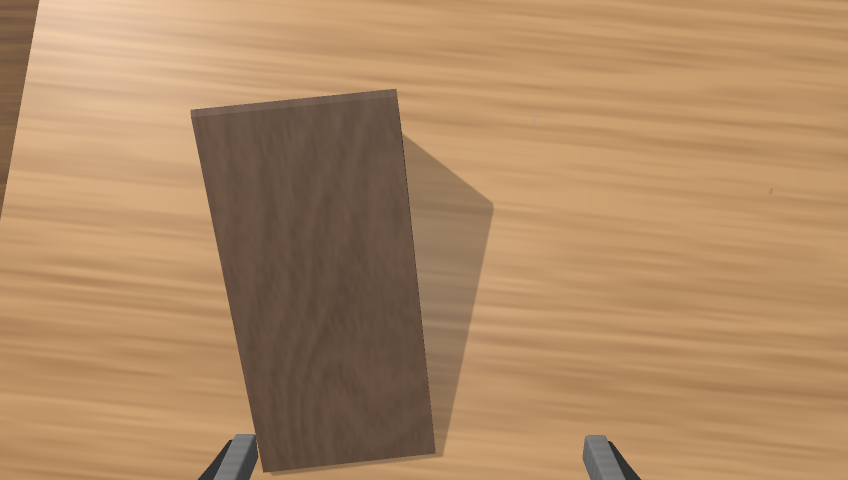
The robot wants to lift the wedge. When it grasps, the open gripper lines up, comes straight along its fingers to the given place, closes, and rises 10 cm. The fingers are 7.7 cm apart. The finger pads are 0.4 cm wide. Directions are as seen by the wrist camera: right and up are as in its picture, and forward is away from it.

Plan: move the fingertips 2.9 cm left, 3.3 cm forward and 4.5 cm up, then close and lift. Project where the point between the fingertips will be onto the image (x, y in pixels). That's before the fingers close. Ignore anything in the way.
(325, 253)

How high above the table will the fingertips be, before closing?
1.2 cm

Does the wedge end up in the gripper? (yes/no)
yes
